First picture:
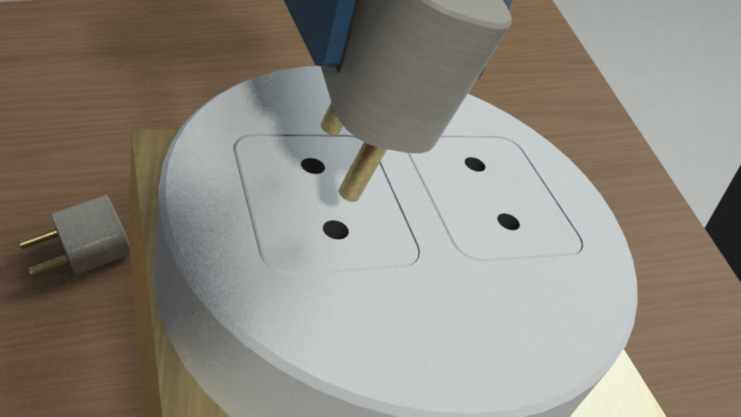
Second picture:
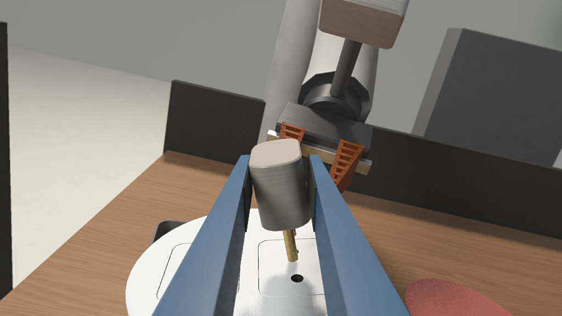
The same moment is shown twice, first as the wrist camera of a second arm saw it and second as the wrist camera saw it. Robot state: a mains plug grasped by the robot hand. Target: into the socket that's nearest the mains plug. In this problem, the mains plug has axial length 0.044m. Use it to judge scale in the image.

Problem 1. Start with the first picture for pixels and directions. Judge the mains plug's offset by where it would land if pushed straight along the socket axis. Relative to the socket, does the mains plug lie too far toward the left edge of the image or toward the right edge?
It lies too far toward the right edge.

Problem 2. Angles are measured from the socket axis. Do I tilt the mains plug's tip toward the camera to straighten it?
No.

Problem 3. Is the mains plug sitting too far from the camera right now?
Yes

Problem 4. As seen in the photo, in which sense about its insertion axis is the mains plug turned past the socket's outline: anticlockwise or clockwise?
clockwise

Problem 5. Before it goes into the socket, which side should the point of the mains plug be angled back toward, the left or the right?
It should be angled back toward the right.

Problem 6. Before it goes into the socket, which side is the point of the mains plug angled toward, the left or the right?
It's angled toward the left.
